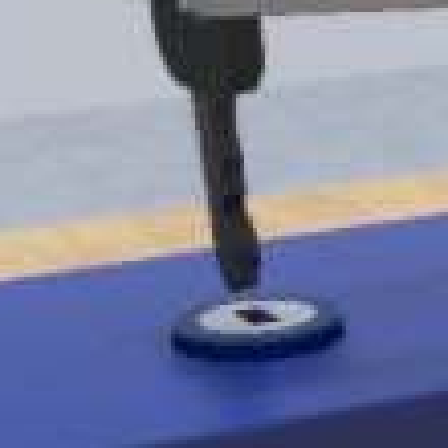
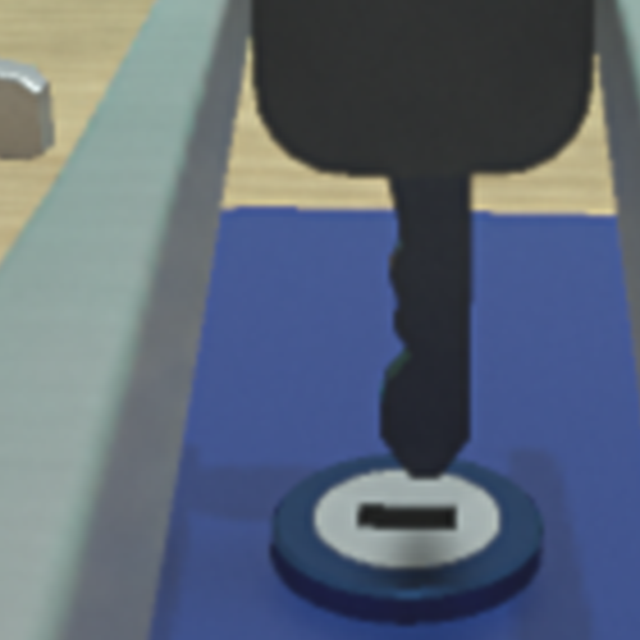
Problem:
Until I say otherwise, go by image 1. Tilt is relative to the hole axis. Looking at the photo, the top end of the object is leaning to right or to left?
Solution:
left
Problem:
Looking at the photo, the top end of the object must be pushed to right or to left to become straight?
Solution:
right
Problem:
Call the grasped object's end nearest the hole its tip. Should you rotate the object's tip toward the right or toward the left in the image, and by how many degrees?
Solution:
Toward the left, 4°
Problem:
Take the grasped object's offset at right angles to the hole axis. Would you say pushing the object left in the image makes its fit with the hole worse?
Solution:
Yes
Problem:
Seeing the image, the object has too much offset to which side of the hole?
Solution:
The left
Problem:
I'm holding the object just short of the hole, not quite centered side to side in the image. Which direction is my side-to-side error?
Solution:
Leftward.
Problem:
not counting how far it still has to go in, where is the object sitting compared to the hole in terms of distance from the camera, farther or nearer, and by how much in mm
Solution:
farther, 0.7 mm
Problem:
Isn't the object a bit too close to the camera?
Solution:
No
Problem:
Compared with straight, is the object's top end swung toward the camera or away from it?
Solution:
The top end is swung toward the camera.
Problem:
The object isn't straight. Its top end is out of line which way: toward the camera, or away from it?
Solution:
toward
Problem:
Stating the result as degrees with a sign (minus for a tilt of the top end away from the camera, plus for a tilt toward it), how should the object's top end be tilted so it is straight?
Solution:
-3°
